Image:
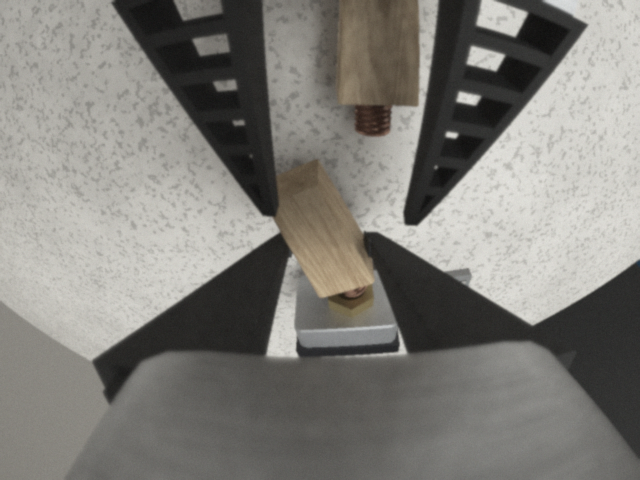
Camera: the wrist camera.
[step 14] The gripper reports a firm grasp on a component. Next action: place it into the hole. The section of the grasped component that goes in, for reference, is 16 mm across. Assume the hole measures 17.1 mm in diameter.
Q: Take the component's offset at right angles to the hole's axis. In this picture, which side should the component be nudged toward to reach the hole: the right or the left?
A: It should be nudged toward the left.
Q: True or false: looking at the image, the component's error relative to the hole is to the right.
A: True
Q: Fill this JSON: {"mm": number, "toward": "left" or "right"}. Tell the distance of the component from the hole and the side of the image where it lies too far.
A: {"mm": 3, "toward": "right"}
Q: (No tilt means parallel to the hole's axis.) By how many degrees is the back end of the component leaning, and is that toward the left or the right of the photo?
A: 18°, toward the left.
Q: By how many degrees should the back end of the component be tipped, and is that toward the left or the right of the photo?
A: 18°, toward the right.
